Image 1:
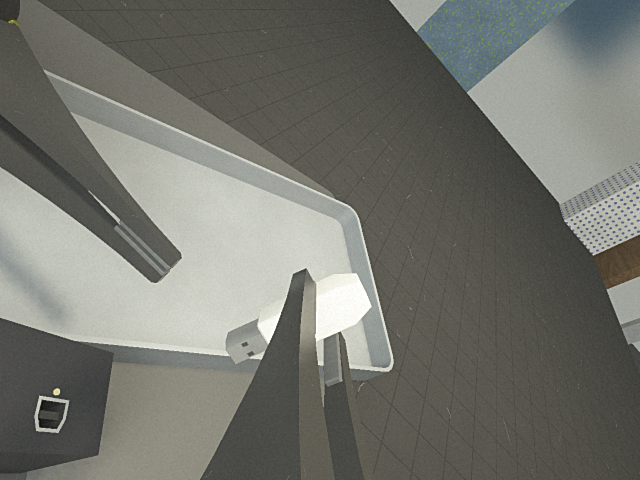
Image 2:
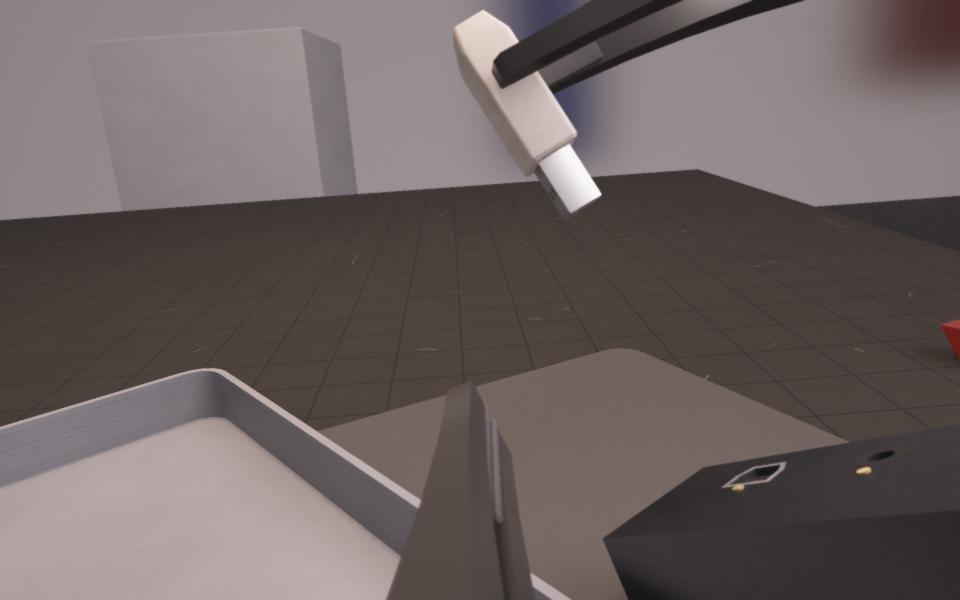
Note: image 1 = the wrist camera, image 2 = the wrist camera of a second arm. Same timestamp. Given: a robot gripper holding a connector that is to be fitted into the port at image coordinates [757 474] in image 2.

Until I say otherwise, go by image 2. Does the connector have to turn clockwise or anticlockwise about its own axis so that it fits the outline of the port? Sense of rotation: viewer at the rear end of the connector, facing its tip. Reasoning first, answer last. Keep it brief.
Across its tip, its midline runs from (568, 217) to (599, 198)
Matched to the port, that would run from (572, 214) to (594, 202)
So it's rolled about 36° clockwise
Final answer: Anticlockwise

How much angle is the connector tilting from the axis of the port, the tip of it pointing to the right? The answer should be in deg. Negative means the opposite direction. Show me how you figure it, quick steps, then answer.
Tip at (583, 208)
30 mm back along its center line: (502, 81)
If it were straight, that would be at (523, 74)
The difference has a component of 21.9 px to the left
At about 5.07 px/mm, that's 21.9 / 5.07 = 4.3 mm
Its rear end leans asin(4.3 / 30) = 8° that way, so its tip points to the right
Final answer: 8

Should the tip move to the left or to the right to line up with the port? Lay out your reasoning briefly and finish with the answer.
Tip at (583, 208), port at (757, 474)
Gap along the axis ≈ 59.4 mm
Pushed straight in, it lands at (711, 493)
Its miss has a component of 49.9 px to the left
Scale that way ≈ 5.49 px/mm
Offset = 49.9 / 5.49 = 9.1 mm
Final answer: Right

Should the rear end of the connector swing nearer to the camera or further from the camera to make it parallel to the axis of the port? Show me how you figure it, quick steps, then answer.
If it were straight, the connector would be seen about 100° from end-on
It's seen about 94° from end-on
Its rear end leans 100 - 94 = 6° nearer to the camera, so its tip points further from the camera
Final answer: Further
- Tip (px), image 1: (232, 349)
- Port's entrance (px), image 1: (51, 414)
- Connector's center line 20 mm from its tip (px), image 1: (292, 322)
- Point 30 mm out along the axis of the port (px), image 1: (131, 393)
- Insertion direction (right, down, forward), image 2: [0.39, 0.92, -0.11]
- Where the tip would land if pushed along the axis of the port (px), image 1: (72, 393)
